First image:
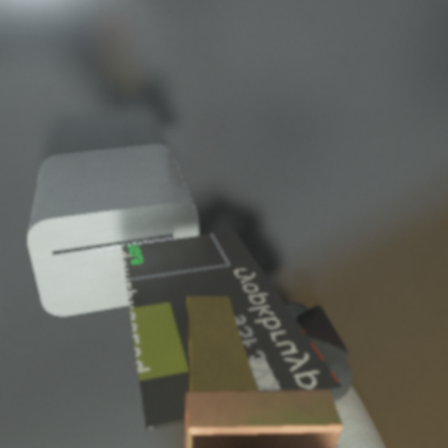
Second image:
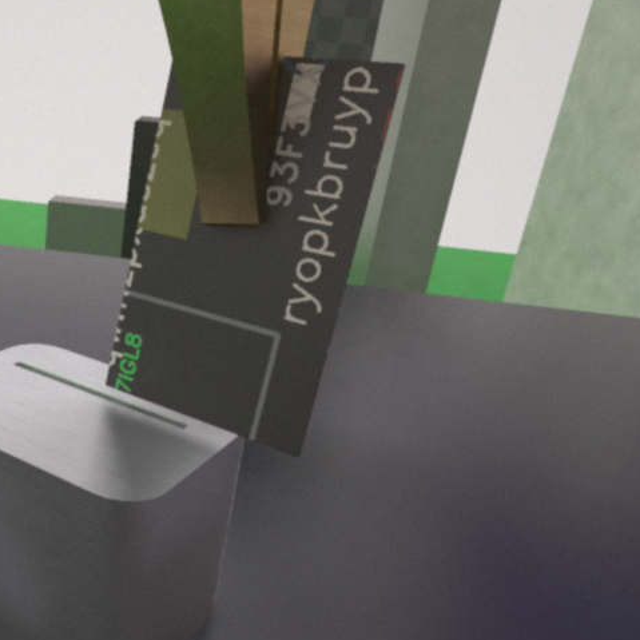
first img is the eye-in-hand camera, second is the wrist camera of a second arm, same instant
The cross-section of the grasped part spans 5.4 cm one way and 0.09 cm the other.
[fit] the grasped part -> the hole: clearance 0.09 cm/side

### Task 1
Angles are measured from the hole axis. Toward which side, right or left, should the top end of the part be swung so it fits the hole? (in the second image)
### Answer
left
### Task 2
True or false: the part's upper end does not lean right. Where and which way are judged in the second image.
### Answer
false
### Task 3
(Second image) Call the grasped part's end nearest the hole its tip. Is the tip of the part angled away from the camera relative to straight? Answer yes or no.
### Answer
no
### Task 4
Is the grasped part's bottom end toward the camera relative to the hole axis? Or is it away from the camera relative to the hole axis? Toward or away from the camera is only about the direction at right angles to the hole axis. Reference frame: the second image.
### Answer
Toward
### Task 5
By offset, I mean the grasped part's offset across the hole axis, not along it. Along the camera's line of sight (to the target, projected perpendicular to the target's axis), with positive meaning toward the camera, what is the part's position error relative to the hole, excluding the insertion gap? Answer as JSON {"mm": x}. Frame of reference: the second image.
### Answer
{"mm": 14.1}
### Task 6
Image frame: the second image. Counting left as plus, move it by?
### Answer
26.3 mm
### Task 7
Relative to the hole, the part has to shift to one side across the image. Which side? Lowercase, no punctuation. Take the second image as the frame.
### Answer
left
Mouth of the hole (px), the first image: [114, 244]
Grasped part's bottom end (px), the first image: [179, 238]
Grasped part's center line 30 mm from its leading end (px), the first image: [195, 277]
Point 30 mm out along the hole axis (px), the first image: [120, 296]
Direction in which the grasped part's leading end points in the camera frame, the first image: [-0.19, -0.28, 0.94]
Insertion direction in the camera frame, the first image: [-0.19, -0.45, 0.87]
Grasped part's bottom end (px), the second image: [194, 418]
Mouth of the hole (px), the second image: [94, 392]
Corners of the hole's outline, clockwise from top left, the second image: [13, 364], [19, 361], [188, 424], [182, 428]
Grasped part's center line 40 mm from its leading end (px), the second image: [232, 259]
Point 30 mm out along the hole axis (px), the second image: [104, 285]
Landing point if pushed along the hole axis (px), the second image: [193, 428]
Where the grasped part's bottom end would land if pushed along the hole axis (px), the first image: [177, 234]
